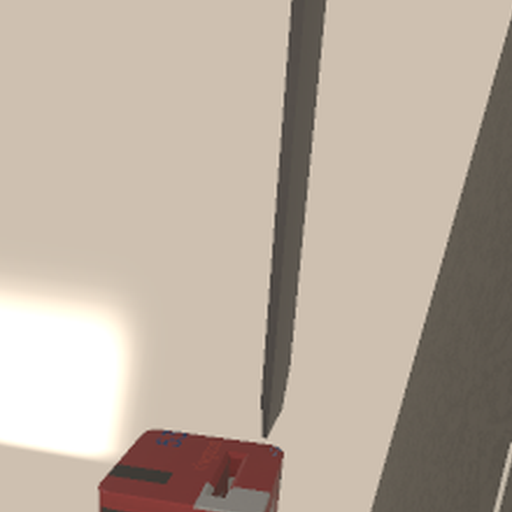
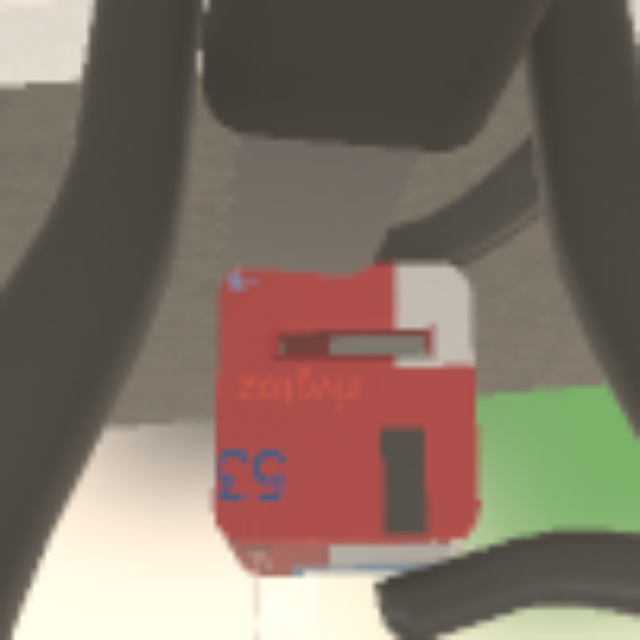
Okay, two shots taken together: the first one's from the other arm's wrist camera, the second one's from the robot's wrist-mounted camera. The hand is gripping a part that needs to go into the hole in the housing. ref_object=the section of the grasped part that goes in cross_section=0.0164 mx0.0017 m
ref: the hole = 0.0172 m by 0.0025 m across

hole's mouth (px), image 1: (227, 472)
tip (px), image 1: (272, 422)
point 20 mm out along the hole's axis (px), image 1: (235, 366)
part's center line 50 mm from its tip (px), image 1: (300, 112)
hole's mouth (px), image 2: (352, 340)
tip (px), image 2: (294, 268)
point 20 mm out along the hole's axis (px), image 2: (354, 306)
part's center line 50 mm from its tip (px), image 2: (326, 148)
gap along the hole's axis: 0.8 cm
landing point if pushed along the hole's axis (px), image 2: (295, 283)
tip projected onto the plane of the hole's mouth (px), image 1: (268, 462)
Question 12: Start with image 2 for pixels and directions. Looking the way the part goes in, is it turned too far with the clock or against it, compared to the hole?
With it
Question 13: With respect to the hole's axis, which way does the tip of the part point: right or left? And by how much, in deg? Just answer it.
left, 5 deg
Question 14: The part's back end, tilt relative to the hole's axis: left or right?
right
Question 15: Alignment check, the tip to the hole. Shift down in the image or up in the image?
down
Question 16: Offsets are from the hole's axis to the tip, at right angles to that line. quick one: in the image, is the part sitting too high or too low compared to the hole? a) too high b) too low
a
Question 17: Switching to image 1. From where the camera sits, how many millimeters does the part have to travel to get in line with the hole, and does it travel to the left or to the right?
7 mm, to the left
